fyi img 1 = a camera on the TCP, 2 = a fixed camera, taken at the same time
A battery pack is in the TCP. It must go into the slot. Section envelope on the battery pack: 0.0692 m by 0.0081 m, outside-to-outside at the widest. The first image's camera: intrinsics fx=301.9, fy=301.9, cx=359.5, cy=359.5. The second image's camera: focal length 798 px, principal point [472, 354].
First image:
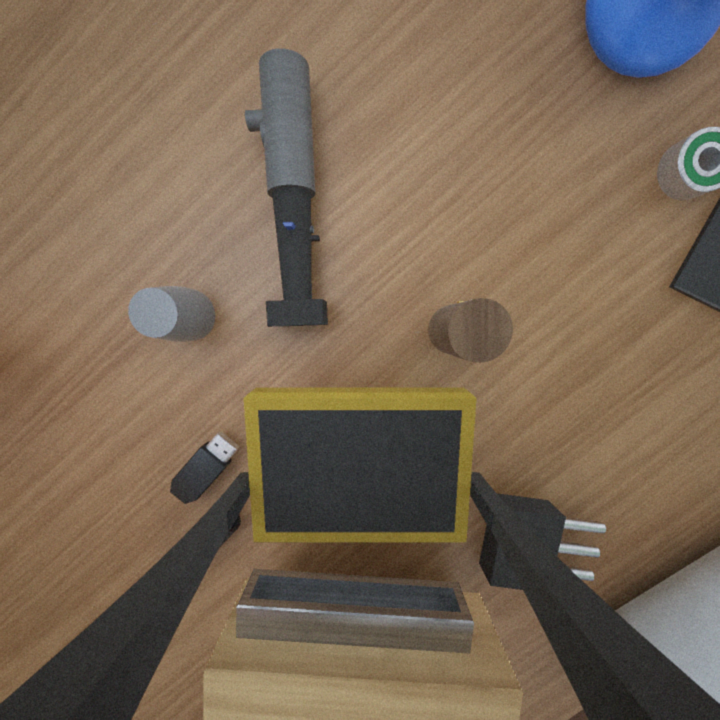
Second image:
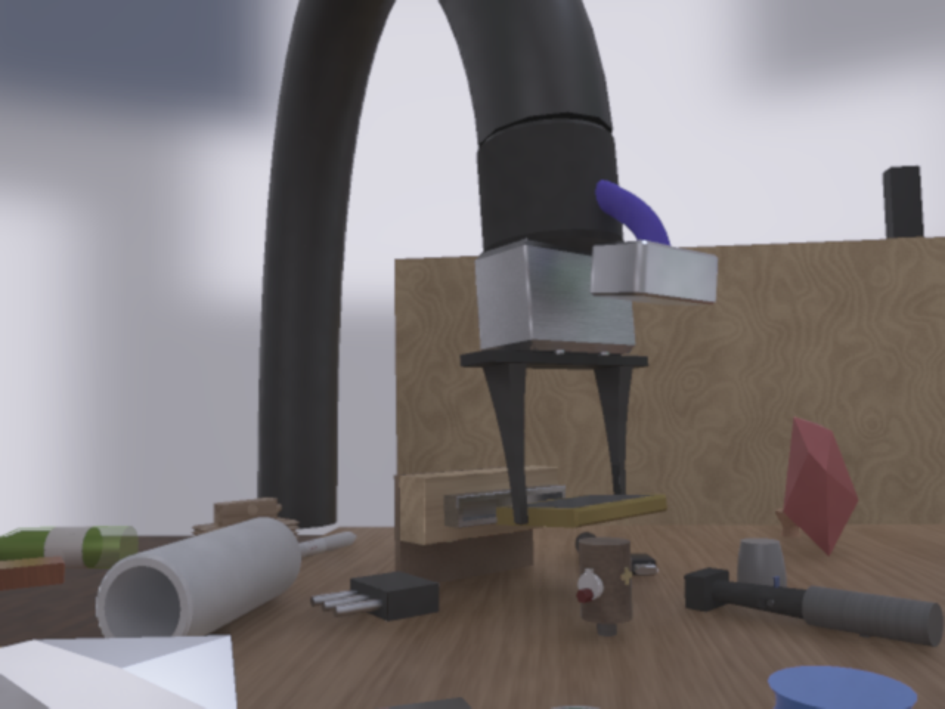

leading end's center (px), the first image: [360, 536]
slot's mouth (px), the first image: [355, 592]
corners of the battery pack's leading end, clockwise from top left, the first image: [264, 530], [455, 530], [460, 542], [259, 542]
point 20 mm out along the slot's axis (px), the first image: [359, 539]
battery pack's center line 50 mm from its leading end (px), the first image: [360, 394]
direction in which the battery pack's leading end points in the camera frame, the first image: [0.00, 0.98, 0.18]
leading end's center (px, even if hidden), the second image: [543, 508]
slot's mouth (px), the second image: [515, 505]
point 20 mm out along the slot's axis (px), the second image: [541, 508]
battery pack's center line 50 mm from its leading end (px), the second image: [623, 510]
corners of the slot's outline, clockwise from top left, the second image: [462, 502], [562, 491], [562, 508], [463, 521]
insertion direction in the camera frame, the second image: [-0.63, 0.07, 0.78]
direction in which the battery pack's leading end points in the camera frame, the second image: [-0.67, 0.13, 0.73]
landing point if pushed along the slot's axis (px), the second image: [515, 505]
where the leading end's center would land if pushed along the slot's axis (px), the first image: [355, 593]

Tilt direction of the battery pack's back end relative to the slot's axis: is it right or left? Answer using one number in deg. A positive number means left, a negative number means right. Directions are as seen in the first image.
4

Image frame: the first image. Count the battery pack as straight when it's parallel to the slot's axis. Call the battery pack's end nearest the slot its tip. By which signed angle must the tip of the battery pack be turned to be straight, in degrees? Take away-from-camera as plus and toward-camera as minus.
-4°

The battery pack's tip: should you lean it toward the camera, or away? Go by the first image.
toward

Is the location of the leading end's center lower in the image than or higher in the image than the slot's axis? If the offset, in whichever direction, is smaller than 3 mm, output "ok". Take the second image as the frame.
ok
